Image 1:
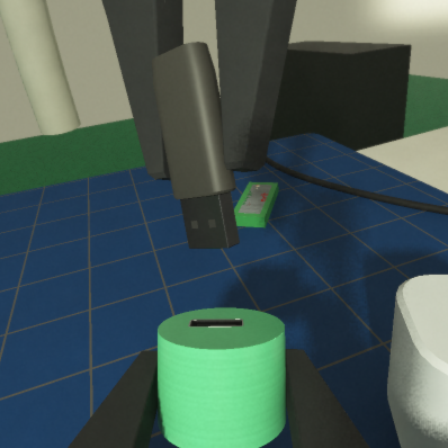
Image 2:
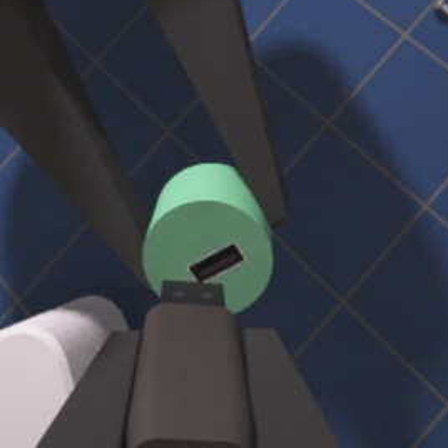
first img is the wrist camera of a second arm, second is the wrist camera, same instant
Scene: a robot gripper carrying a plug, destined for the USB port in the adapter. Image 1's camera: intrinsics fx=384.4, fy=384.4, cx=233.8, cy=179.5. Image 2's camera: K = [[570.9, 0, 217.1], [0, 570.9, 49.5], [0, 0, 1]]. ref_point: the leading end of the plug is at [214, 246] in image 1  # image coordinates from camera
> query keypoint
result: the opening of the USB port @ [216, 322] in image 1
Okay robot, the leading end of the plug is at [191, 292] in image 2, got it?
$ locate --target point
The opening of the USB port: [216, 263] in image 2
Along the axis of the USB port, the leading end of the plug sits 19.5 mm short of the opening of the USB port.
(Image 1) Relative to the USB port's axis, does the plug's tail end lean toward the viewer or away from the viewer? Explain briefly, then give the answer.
If it were straight, the plug would be seen about 83° from end-on
It's seen about 79° from end-on
Its tail end leans 83 - 79 = 4° toward the viewer, so its tip points away from the viewer
So: toward
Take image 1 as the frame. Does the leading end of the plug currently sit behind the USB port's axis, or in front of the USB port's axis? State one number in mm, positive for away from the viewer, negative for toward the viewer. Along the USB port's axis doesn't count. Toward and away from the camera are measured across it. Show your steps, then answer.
Image 1: tip at [214, 246], USB port at [216, 322]
Image 2: tip at [191, 292], USB port at [216, 263]
Let g be the gap along the axis, d the offset away from image 1's camera, and s the offset to the right in image 1
s ≈ -0.4 mm
In image 1 it looks 16.5 mm out along the axis: 0.95 g + 0.3 d = 16.5
In image 2 it looks -4.3 mm across the axis (right is positive): 0.64 d - 0.77 s = -4.3
Solving: g = 19.6 mm, d = -7.2 mm
So: -7.2
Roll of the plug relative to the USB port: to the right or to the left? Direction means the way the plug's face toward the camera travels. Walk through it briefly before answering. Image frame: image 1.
Across its tip, its midline runs from [194, 246] to [234, 245]
Matched to the USB port, that would run from [188, 250] to [239, 241]
So it's rolled about 37° to the left
So: left
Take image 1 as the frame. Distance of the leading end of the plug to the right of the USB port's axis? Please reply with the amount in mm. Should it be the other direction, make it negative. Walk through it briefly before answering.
Tip at [214, 246], USB port at [216, 322]
Gap along the axis ≈ 19.5 mm
Pushed straight in, it lands at [214, 333]
Its miss has a component of 1.6 px to the left
Scale that way ≈ 4.24 px/mm
Offset = 1.6 / 4.24 = 0.4 mm
So: -0.4
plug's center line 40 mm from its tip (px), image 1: [182, 72]
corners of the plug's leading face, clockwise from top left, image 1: [188, 249], [201, 244], [240, 243], [228, 248]
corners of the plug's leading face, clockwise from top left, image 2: [162, 279], [223, 283], [221, 305], [160, 301]
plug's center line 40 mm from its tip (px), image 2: [191, 440]
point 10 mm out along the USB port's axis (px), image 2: [214, 290]
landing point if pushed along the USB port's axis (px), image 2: [199, 239]
